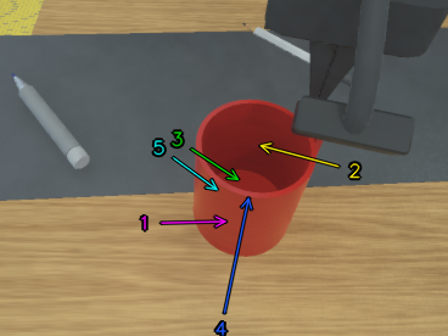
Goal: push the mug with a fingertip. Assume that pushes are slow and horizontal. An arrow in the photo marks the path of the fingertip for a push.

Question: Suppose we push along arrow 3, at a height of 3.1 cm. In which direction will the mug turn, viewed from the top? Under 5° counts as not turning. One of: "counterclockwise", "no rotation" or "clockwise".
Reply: no rotation
